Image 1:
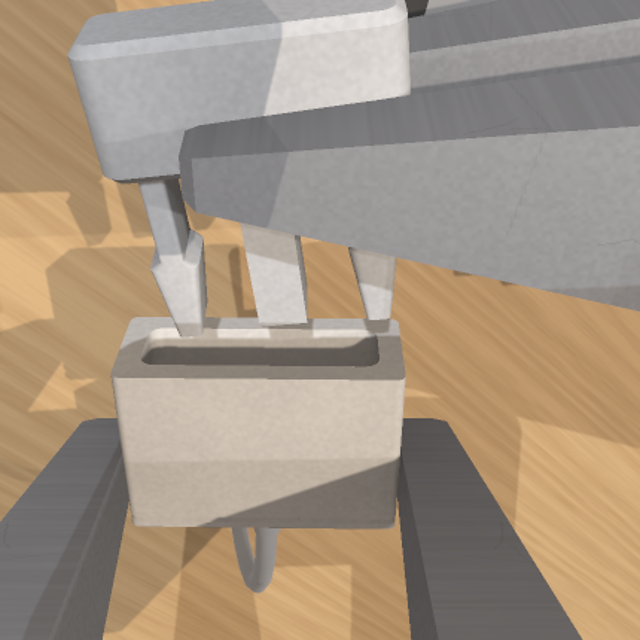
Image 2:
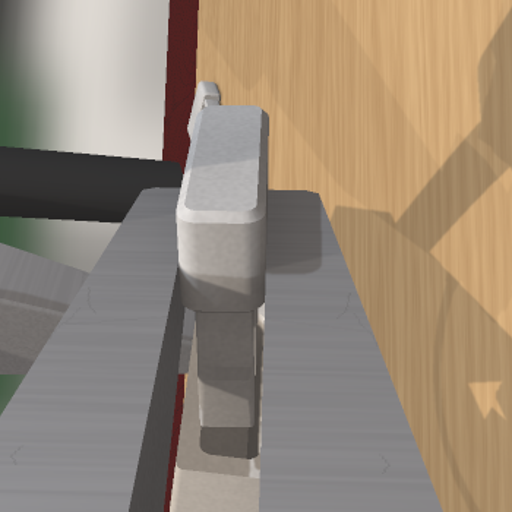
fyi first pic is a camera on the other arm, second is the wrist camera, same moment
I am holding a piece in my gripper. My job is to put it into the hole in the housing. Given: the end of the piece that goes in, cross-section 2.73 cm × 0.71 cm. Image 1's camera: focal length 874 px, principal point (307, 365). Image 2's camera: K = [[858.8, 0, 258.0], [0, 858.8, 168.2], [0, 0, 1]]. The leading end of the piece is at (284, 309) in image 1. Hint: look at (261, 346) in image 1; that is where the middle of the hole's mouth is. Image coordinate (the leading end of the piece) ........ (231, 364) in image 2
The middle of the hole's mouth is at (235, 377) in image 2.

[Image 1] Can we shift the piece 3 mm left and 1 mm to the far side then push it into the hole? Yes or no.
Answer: No. Swing the piece's rear end 7.0 degrees right and 7.8 degrees to the far side, pivoting on its leading end. Then make that move, and slide it straight in.
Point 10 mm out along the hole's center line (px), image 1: (258, 273)
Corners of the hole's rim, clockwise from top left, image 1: (150, 328), (376, 329), (380, 366), (138, 364)
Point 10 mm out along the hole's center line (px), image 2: (243, 330)
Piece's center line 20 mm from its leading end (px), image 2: (229, 248)
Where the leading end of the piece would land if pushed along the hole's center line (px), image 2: (227, 391)
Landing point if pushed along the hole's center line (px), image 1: (285, 351)
